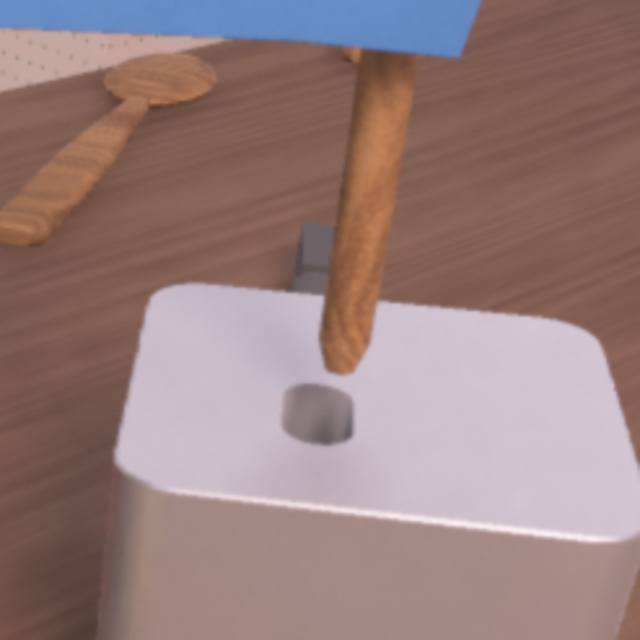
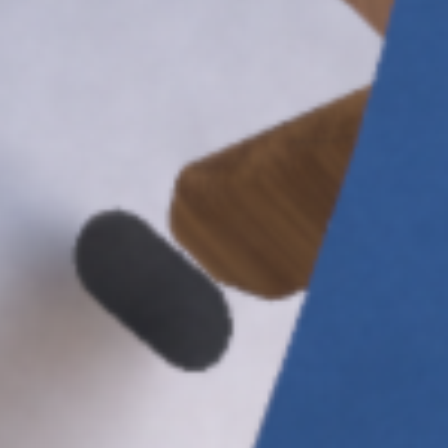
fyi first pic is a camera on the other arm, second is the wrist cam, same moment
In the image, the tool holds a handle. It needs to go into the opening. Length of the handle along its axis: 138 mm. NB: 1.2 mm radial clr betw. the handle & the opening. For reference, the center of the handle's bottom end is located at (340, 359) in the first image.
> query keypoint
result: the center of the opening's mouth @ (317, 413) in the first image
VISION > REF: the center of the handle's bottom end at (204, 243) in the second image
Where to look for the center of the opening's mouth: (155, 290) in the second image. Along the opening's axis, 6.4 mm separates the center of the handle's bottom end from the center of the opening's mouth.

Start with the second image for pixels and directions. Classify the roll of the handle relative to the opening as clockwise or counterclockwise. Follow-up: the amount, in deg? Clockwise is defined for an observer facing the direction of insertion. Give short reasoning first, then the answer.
Across its leading end, its midline runs from (171, 208) to (238, 278)
Matched to the opening, that would run from (169, 210) to (239, 276)
So it's rolled about 3° clockwise
Answer: clockwise, 3°

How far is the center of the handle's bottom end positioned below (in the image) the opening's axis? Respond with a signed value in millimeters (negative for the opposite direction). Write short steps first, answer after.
Leading end at (204, 243), opening at (155, 290)
Gap along the axis ≈ 6.4 mm
Pushed straight in, it lands at (156, 268)
Its miss has a component of 19.9 px up in the image
Scale that way ≈ 13.3 px/mm
Offset = 19.9 / 13.3 = 1.5 mm
Answer: -1.5

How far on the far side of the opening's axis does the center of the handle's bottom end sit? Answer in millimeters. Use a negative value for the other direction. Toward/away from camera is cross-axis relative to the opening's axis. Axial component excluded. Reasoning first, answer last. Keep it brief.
The second image: leading end at (204, 243), opening at (155, 290)
The first image: leading end at (340, 359), opening at (317, 413)
Let g be the gap along the axis, d the offset away from the second image's camera, and s the offset downward in the second image
s ≈ -1.5 mm
In the second image it looks 4.5 mm out along the axis: 0.6 g + 0.8 d + 0.01 s = 4.5
In the first image it looks 6.2 mm out along the axis: 0.9 g - 0.18 d - 0.4 s = 6.2
Solving: g = 6.4 mm, d = 0.8 mm
Answer: 0.8

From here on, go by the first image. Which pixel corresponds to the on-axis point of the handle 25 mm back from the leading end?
(376, 134)

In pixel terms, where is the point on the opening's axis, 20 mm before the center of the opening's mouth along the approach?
(348, 241)

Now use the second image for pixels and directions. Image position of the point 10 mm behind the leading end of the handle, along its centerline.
(289, 210)

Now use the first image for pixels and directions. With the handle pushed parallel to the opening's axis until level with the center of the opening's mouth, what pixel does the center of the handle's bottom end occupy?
(331, 411)
